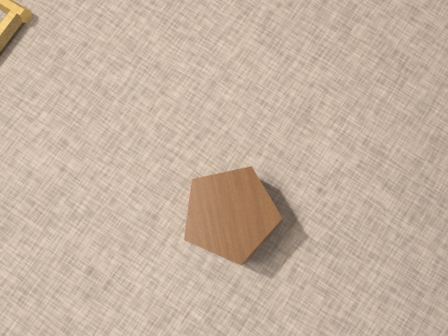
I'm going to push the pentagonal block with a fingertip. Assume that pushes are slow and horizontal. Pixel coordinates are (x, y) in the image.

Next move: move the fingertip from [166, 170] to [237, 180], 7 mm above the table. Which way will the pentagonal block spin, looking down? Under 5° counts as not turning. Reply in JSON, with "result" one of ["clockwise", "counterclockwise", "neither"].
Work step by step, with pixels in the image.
In the image, it goes mostly right.
The center of mass is at [233, 215].
The push's line passes above the center of mass.
Pushing right, above the center of mass, turns it clockwise.
Answer: {"result": "clockwise"}
